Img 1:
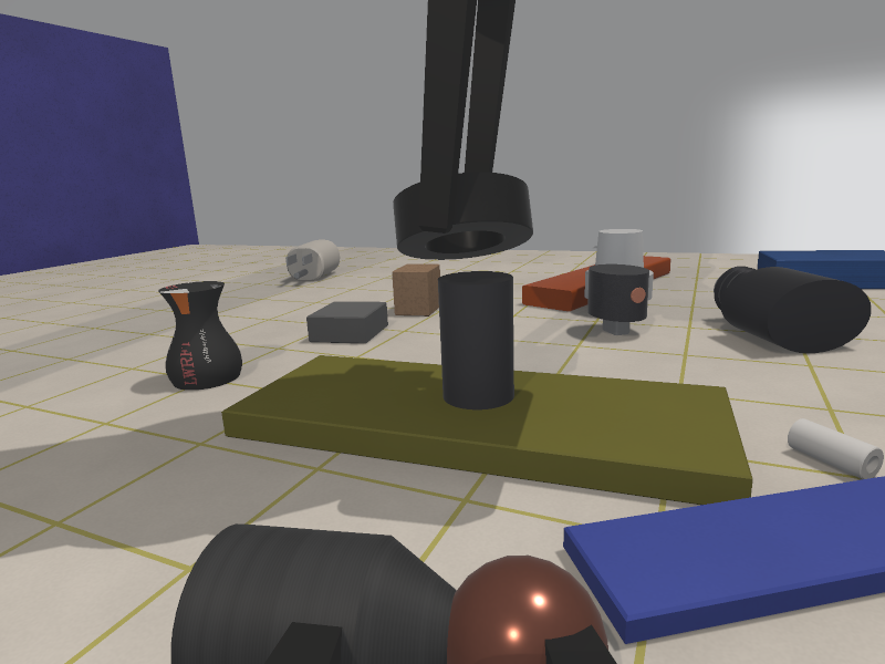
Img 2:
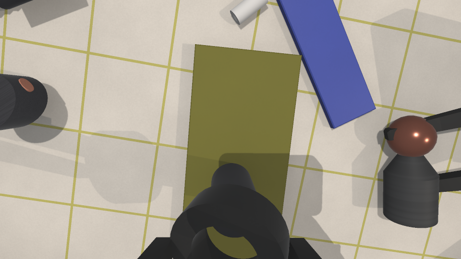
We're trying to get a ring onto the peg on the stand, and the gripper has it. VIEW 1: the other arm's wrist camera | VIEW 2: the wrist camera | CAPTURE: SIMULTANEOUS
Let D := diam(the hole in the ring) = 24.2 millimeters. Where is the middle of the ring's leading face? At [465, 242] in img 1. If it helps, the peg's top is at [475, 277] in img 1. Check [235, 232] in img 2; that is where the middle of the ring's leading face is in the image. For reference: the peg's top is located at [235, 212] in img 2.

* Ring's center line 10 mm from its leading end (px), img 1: [461, 210]
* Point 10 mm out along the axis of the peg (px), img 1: [474, 244]
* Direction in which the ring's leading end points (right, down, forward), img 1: [0.10, 0.99, -0.11]
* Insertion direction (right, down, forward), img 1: [0.04, 0.96, 0.27]
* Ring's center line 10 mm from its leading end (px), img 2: [227, 250]
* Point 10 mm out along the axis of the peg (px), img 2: [237, 224]
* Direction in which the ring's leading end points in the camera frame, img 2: [0.30, -0.27, 0.91]
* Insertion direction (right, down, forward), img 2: [-0.04, -0.13, 0.99]
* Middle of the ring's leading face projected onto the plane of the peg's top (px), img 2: [233, 219]
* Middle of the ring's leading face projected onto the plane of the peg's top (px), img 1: [466, 277]
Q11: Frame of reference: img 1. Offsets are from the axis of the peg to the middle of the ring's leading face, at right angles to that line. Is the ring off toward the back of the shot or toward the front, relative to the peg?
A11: Toward the back
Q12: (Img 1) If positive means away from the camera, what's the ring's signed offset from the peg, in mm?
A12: +1.4 mm
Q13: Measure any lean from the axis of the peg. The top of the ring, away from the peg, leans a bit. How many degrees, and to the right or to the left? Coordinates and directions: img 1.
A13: 4° to the left
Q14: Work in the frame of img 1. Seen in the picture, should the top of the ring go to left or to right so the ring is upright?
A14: right
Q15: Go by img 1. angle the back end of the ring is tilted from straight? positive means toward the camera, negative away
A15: -22°
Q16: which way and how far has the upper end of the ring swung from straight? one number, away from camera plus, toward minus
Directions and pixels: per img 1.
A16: +22°
